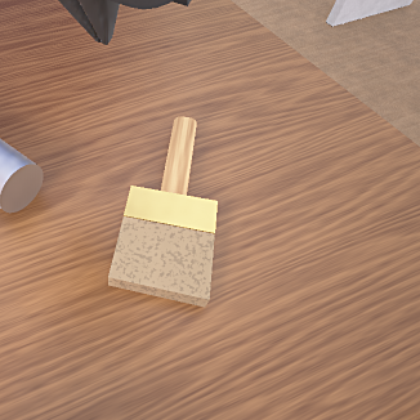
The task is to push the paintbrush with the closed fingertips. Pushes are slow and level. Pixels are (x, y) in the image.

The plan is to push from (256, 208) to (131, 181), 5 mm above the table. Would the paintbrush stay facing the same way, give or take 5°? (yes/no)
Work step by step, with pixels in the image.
In the image, it goes mostly left.
The center of mass is at (170, 211).
The push's line passes above the center of mass.
Pushing left, above the center of mass, turns it counterclockwise.
Answer: no
